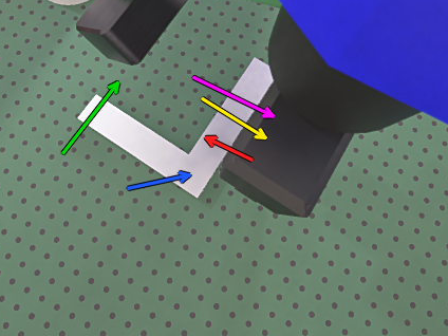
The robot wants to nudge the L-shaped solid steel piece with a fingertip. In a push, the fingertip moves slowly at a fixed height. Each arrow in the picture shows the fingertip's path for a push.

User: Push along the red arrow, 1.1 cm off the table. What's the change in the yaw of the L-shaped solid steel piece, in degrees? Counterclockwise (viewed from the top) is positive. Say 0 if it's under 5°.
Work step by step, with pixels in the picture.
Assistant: The push goes from [251, 159] to [206, 137].
In the picture, it goes mostly left.
The center of mass is at [188, 131].
The push's line passes through the center of mass.
Pushing left, through the center of mass, slides it with almost no turn.
Answer: 0
